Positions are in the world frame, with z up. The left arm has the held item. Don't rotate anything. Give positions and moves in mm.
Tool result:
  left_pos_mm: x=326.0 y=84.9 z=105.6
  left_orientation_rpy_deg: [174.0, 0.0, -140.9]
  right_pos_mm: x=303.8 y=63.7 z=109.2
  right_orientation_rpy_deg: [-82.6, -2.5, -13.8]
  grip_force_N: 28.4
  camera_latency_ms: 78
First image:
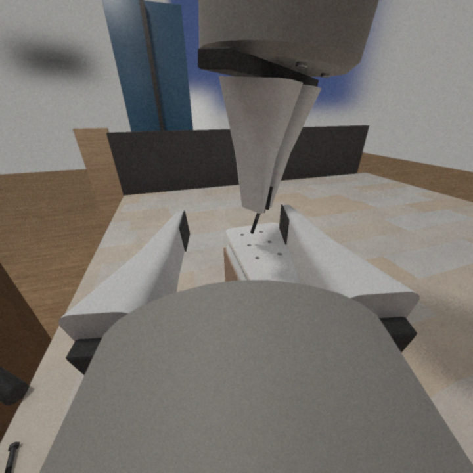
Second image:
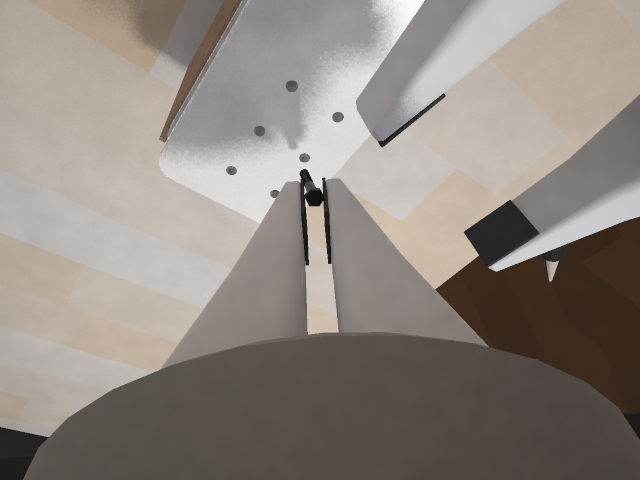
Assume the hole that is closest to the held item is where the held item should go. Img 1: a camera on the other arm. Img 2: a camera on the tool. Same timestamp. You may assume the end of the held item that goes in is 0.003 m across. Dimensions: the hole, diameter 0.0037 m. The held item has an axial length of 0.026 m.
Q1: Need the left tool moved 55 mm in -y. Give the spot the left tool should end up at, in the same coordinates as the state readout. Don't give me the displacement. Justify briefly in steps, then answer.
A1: Now at x=326.0 y=84.9 z=105.6
Move by x=0.0 y=-55.0 z=0.0
x: 326.0 + 0.0 = 326.0
y: 84.9 - 55.0 = 29.9
z: 105.6 + 0.0 = 105.6
So: x=326.0 y=29.9 z=105.6
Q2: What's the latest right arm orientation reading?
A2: [-82.6, -2.5, -13.8]
